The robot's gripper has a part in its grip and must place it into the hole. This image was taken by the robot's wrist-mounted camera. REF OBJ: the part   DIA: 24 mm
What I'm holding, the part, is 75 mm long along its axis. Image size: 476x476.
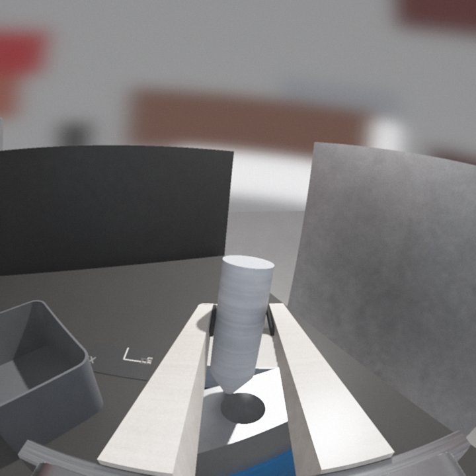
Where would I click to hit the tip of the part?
(228, 390)

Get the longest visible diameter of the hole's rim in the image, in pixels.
45

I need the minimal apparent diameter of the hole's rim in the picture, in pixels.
32

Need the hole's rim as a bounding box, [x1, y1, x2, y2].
[220, 392, 265, 424]

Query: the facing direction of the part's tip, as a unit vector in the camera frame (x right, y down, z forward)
[-0.13, 0.98, 0.14]

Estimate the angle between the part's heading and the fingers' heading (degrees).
95.1

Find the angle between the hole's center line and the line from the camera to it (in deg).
41.0

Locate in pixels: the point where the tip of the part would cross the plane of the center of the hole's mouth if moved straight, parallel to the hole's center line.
(228, 392)

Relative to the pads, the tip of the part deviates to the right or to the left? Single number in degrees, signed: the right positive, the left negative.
-8.4

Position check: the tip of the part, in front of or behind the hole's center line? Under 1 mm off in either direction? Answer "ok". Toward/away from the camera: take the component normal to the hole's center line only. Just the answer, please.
behind

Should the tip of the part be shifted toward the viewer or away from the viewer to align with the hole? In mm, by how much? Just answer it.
10.7 mm toward

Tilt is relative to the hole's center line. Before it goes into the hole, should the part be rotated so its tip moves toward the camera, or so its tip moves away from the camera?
It should be rotated so its tip moves away from the camera.

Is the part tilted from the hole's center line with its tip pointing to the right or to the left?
left

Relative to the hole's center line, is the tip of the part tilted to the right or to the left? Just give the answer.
left
